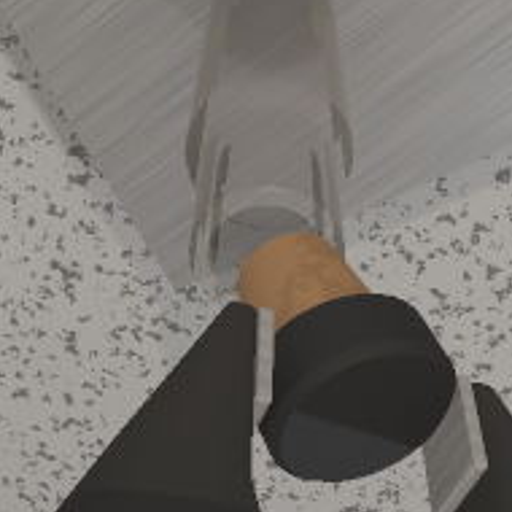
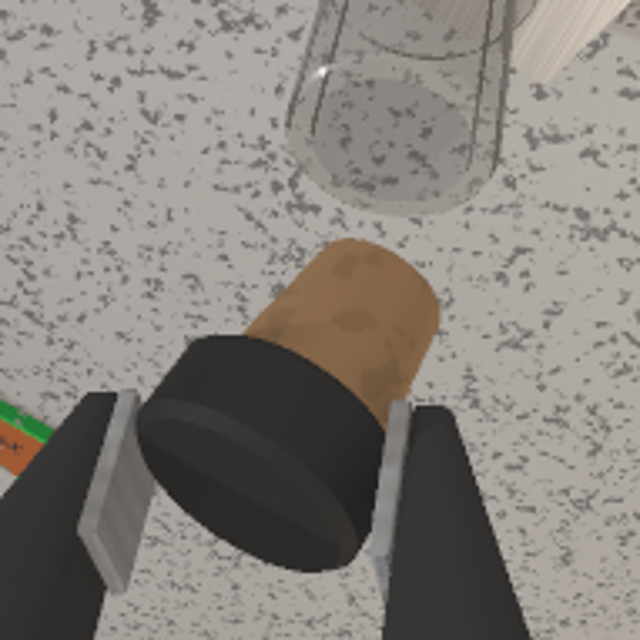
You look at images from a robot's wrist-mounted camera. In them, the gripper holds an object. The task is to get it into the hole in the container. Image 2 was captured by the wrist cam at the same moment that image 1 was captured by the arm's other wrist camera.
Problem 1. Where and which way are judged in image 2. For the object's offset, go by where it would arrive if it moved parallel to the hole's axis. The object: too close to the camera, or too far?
Too far
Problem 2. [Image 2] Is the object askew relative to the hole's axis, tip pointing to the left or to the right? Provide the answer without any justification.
Right
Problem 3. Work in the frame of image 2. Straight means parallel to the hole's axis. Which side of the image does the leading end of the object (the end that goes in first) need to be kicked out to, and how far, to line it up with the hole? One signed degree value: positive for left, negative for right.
20°
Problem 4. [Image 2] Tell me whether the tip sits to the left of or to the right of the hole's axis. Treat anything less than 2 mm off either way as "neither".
neither
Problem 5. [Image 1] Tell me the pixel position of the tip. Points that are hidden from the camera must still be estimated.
(288, 274)
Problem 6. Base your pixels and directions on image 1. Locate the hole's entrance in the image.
(266, 256)
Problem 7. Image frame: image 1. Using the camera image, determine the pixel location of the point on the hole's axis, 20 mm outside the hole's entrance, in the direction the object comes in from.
(264, 353)
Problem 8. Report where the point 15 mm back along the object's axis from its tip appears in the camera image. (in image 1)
(337, 364)
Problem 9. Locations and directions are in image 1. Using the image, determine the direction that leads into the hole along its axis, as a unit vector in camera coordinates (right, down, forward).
[-0.01, -0.31, 0.95]
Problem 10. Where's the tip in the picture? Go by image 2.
(379, 290)
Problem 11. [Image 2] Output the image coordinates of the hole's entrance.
(391, 142)
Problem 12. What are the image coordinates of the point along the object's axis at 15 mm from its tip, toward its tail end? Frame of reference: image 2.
(290, 420)
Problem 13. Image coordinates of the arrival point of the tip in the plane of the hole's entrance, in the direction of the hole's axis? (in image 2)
(397, 190)
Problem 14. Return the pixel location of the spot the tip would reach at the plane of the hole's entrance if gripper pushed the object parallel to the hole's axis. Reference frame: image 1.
(287, 220)
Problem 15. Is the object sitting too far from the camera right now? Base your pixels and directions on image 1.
No
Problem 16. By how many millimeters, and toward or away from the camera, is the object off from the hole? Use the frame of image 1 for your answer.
5.3 mm toward the camera.
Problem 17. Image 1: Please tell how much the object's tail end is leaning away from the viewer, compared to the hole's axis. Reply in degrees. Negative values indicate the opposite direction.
9
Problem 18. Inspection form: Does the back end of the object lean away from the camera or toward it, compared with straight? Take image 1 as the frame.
The back end leans 9° away from the camera.
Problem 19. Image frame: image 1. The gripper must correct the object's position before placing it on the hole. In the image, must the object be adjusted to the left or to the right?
To the left
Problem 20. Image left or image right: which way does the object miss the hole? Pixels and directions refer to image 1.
Image right
